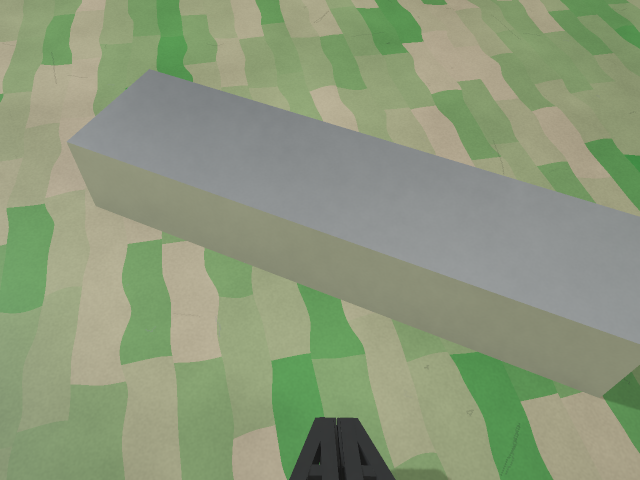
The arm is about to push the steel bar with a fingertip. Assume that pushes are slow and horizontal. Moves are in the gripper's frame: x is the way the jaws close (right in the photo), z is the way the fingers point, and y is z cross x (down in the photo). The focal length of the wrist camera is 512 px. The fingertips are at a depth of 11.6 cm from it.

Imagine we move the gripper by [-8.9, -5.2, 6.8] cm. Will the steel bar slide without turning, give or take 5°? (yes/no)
yes

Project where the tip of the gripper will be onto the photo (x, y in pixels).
[58, 157]

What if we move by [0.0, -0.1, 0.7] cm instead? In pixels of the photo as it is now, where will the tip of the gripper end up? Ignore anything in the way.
[334, 403]
